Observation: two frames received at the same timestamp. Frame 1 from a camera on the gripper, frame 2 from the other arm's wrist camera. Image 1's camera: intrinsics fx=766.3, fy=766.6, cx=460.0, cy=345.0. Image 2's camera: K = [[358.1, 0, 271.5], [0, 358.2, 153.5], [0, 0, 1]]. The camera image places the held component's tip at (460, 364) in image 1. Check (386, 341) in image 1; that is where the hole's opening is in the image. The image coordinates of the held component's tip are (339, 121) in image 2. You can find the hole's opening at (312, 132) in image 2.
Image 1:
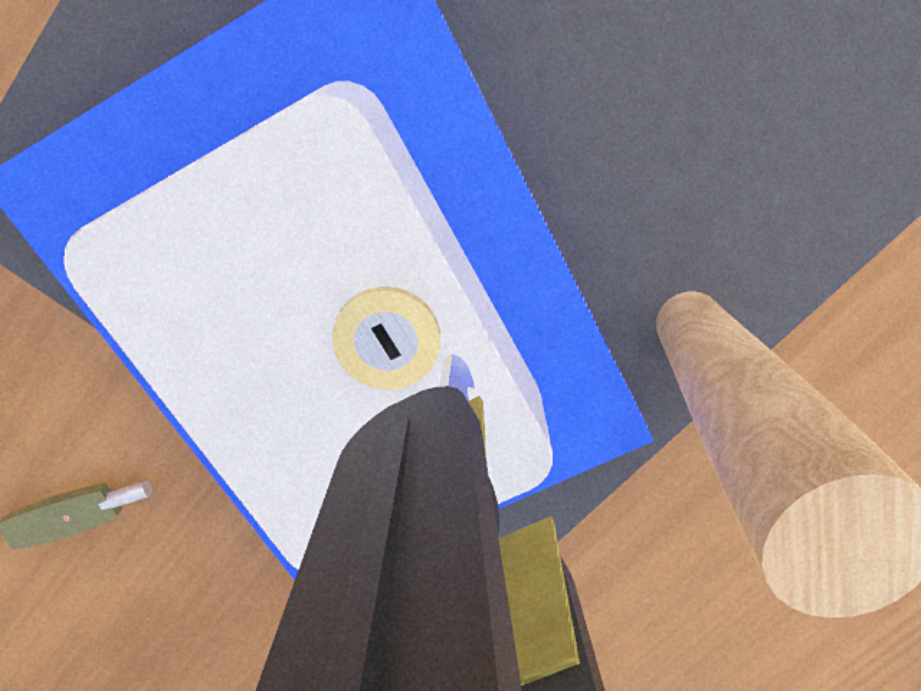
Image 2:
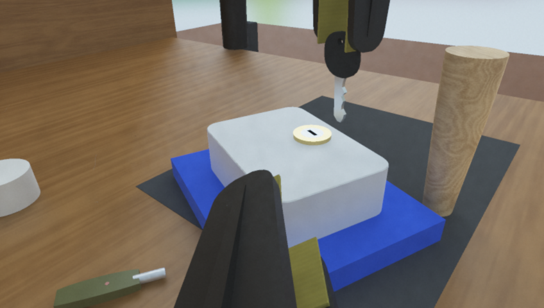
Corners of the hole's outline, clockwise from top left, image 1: (370, 328), (381, 322), (401, 355), (390, 360)
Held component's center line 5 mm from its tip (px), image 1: (459, 375)
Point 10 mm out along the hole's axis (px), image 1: (381, 360)
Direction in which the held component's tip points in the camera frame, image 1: [0.05, -0.43, 0.90]
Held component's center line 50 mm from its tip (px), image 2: (342, 39)
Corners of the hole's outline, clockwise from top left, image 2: (306, 130), (310, 129), (318, 134), (314, 135)
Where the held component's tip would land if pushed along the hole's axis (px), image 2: (338, 133)
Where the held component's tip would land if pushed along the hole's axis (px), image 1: (460, 348)

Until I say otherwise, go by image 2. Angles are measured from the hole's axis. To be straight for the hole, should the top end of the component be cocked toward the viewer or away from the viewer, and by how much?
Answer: Away from the viewer, 2°

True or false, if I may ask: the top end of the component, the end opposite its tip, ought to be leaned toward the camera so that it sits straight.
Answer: False

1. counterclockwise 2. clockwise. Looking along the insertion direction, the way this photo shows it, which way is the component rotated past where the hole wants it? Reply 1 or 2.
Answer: 1

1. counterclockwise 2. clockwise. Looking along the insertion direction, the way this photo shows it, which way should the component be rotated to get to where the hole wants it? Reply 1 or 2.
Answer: 2

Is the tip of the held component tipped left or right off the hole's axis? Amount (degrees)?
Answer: Right, 3 degrees

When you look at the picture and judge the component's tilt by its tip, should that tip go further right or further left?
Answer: The tip should go further left.

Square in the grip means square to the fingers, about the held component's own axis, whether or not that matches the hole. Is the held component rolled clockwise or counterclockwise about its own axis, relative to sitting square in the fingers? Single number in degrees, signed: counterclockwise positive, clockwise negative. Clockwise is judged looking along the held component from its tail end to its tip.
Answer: 8

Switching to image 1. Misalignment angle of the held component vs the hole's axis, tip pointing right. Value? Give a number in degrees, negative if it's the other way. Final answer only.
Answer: 3
